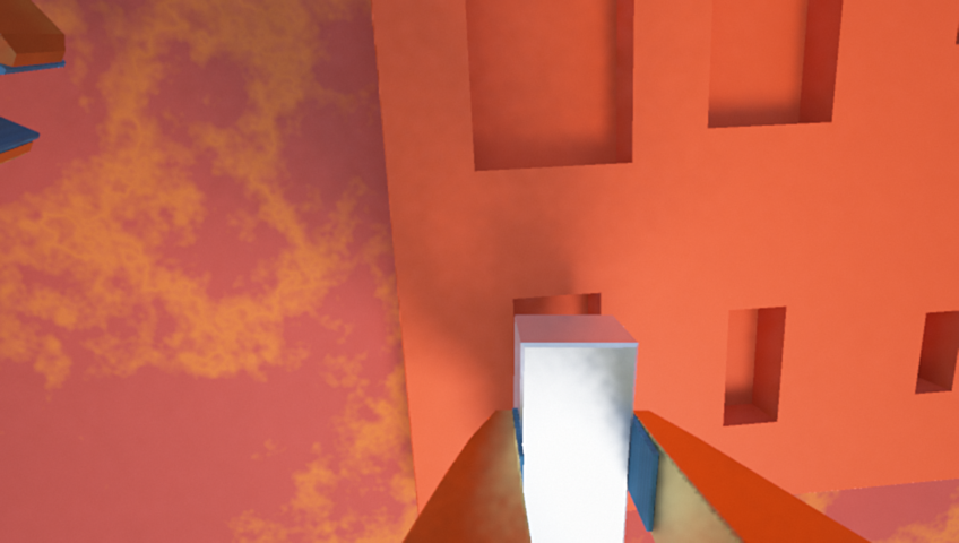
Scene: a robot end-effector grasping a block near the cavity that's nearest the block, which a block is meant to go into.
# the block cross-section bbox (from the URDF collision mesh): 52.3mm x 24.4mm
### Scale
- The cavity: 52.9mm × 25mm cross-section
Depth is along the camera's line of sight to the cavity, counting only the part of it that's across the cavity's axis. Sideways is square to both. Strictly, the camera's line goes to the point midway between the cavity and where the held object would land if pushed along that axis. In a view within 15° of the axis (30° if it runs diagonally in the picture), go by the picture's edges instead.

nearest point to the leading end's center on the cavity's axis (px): (570, 403)
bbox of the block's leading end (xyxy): [515, 316, 608, 492]
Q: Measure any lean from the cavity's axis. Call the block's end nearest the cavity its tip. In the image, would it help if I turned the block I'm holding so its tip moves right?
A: No
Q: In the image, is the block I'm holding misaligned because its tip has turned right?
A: Yes
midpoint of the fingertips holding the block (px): (569, 441)
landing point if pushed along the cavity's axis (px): (549, 387)
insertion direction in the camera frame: [-0.07, -0.18, 0.98]
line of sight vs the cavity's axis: 28.5°
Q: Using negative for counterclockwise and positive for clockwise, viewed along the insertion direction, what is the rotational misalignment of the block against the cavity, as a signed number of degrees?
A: +2.7°
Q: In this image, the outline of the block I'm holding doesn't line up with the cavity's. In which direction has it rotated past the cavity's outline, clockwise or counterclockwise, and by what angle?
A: Clockwise, 2.7°.
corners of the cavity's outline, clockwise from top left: (512, 298), (600, 292), (601, 461), (519, 468)
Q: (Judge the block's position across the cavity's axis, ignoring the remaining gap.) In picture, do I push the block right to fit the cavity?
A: Yes
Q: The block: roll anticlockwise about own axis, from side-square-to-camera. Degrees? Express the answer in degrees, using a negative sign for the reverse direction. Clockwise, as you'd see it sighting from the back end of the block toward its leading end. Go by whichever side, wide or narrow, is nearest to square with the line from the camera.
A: -18.1
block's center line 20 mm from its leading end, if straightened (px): (582, 453)
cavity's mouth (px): (559, 383)
